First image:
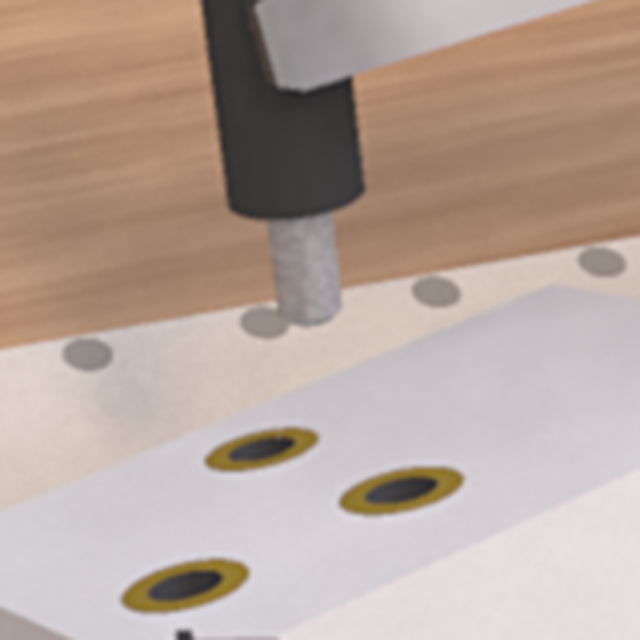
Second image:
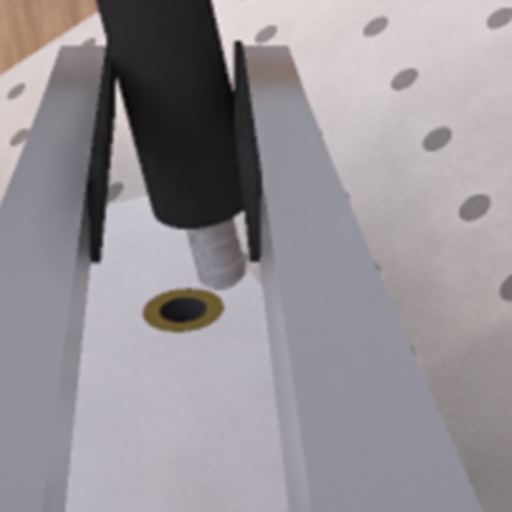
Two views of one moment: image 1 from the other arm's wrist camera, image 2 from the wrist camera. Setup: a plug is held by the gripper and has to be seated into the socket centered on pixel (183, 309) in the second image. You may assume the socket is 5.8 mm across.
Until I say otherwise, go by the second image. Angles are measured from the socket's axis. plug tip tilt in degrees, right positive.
7
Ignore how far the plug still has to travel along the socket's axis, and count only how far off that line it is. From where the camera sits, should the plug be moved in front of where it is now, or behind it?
behind
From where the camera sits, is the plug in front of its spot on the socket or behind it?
in front
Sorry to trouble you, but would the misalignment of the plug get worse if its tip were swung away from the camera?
Yes
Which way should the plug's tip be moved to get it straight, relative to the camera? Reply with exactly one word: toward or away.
toward
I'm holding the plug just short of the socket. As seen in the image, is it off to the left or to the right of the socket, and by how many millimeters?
To the right, 5.1 mm
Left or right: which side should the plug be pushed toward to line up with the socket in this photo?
left
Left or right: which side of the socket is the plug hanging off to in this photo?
right
